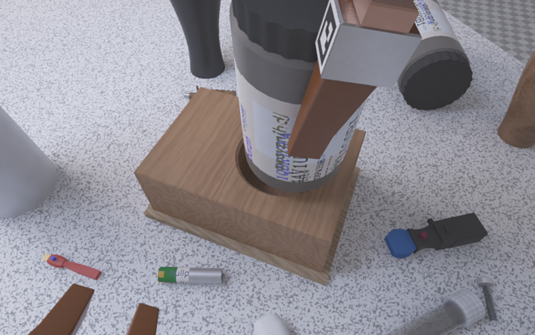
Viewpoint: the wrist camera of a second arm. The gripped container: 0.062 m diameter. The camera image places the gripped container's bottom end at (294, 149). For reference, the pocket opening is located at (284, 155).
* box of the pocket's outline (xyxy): [238, 122, 330, 194]
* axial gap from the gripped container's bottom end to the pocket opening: 16.6 mm
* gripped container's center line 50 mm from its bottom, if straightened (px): (299, 85)
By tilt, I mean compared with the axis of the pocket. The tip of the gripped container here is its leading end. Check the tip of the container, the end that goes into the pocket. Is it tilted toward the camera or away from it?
Away from it
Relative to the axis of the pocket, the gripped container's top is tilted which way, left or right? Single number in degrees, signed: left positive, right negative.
-1
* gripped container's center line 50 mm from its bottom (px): (300, 96)
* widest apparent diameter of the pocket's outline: 93 px
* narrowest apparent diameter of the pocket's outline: 72 px
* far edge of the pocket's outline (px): (287, 122)
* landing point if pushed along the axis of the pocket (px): (292, 165)
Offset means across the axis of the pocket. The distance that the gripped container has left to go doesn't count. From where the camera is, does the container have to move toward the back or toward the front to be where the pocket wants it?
back
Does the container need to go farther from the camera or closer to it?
Farther from the camera, by 7.8 mm.
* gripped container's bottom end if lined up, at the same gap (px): (285, 139)
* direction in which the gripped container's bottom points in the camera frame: [0.01, 0.47, 0.88]
